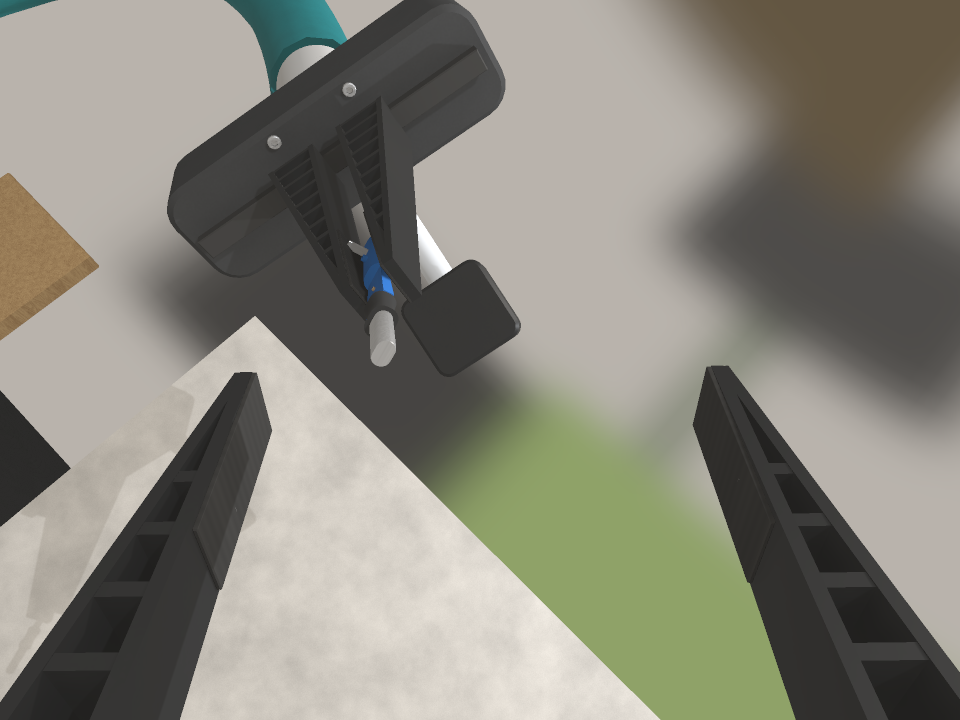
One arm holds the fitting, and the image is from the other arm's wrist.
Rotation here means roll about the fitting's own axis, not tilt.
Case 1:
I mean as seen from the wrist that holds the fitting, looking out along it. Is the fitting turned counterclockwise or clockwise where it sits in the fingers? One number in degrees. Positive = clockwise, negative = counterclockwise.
27
